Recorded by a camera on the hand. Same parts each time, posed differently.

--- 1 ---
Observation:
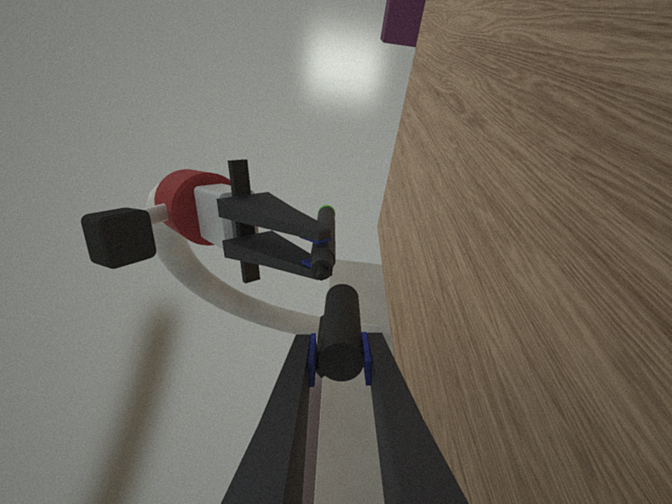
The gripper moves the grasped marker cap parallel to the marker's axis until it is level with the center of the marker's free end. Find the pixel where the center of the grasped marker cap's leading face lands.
(342, 295)

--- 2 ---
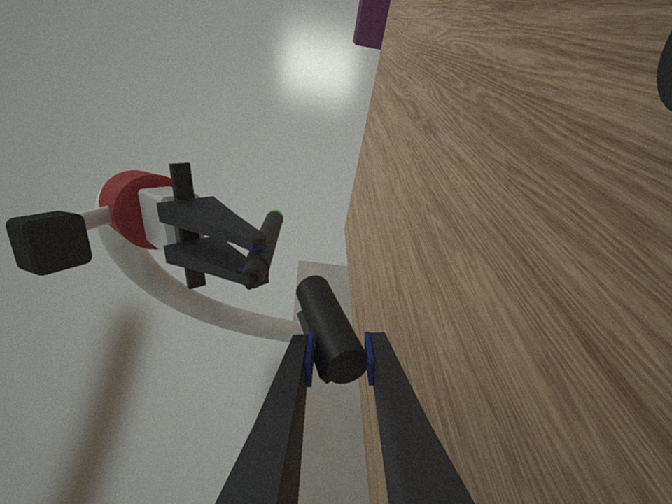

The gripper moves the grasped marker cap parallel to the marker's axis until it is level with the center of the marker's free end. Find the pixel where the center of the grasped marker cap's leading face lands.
(312, 285)

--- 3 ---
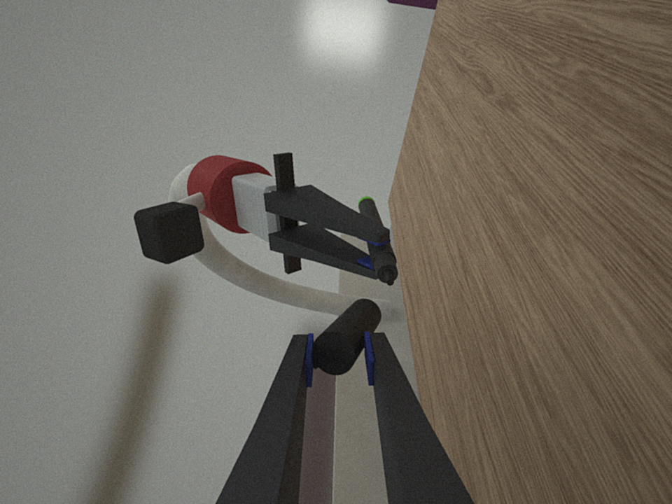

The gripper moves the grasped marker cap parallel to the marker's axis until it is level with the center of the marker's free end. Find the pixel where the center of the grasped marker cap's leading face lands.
(363, 300)

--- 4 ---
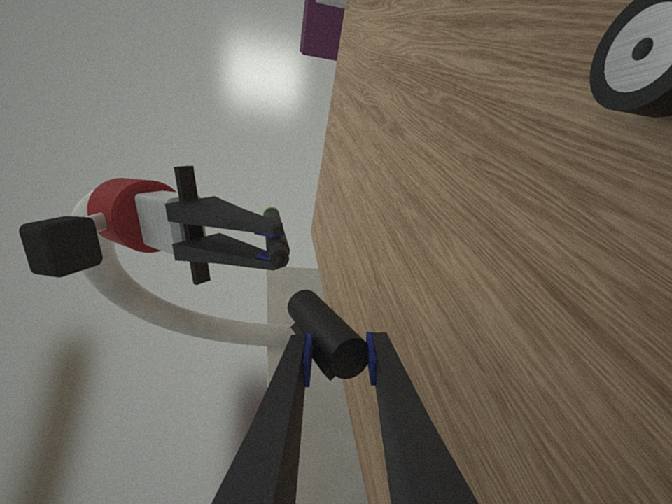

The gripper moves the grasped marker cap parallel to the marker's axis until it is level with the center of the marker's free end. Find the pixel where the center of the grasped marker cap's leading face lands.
(296, 278)

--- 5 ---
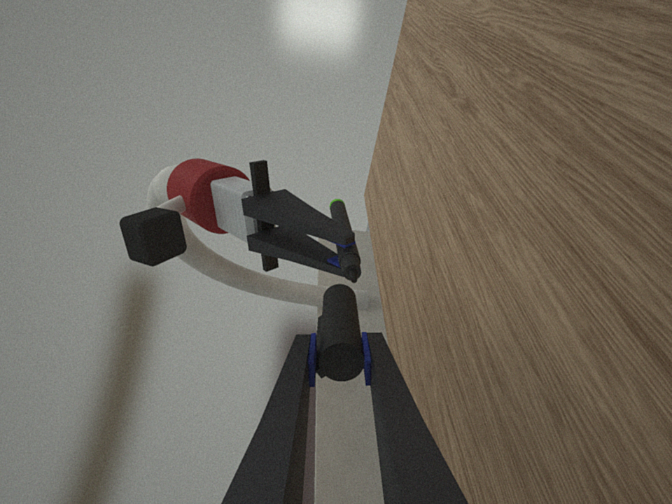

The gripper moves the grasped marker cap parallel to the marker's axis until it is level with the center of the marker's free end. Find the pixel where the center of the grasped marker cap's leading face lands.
(334, 265)

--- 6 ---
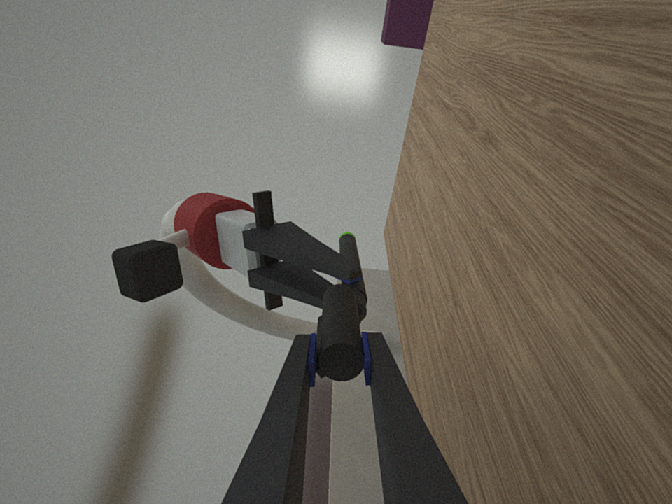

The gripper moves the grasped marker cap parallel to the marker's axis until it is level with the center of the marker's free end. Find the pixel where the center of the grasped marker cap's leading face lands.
(339, 297)

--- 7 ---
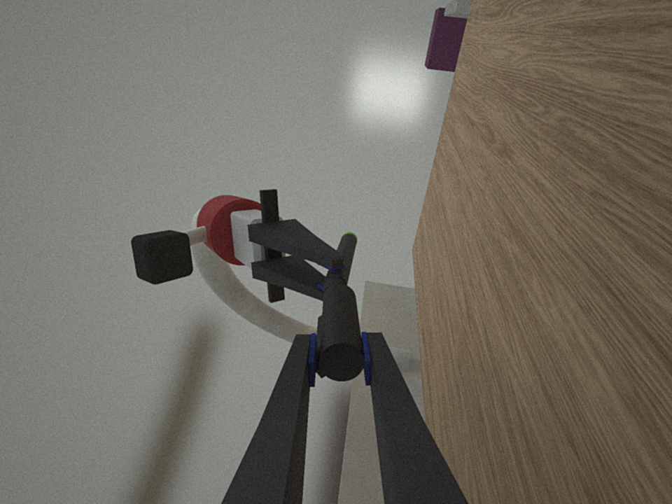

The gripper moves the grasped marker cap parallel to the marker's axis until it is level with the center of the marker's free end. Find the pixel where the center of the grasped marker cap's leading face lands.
(342, 288)

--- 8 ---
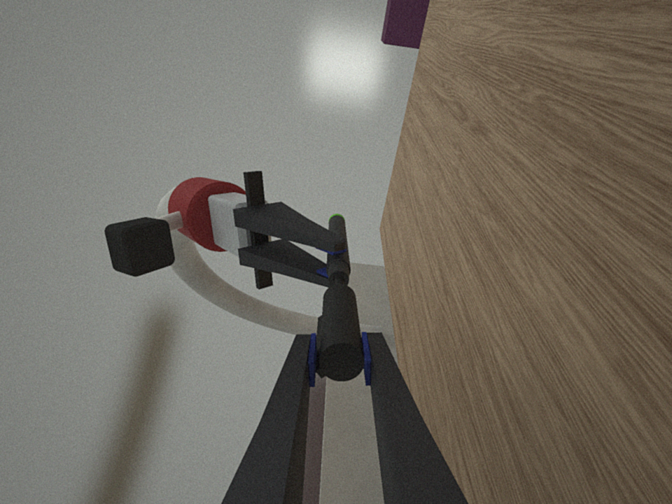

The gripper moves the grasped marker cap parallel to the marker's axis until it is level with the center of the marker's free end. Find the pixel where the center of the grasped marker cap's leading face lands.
(339, 287)
